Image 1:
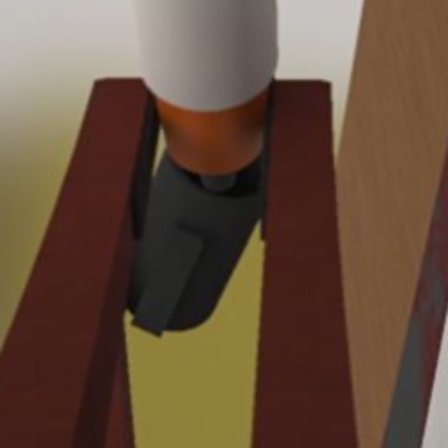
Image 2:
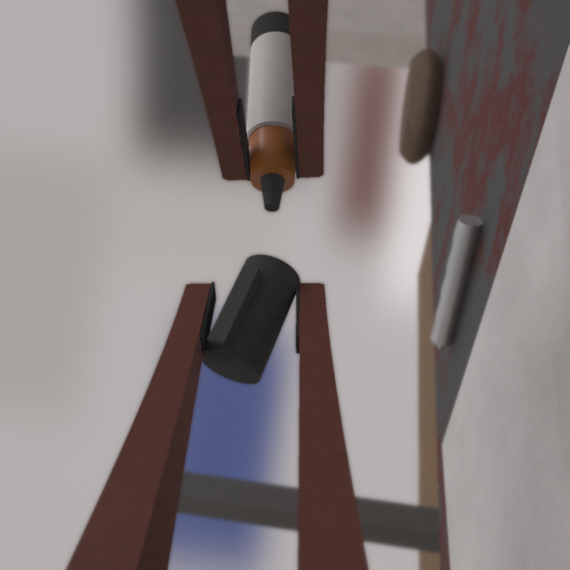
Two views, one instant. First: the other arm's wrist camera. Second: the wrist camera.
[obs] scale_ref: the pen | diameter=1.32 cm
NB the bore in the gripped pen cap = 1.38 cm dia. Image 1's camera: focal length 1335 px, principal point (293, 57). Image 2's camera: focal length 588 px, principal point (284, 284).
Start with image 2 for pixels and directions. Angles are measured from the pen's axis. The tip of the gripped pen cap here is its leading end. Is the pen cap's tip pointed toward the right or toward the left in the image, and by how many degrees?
Toward the right, 20°
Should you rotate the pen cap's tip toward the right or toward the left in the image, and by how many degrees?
Toward the left, 20°
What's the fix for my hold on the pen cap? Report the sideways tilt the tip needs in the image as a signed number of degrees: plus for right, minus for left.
-20°
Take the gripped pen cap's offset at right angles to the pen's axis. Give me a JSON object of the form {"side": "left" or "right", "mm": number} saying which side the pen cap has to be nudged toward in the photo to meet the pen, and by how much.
{"side": "left", "mm": 0.7}
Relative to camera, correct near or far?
Near
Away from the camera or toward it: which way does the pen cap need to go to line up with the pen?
toward
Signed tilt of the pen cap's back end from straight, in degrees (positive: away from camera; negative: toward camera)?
-4°
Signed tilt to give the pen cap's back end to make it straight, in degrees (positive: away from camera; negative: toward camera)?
+4°
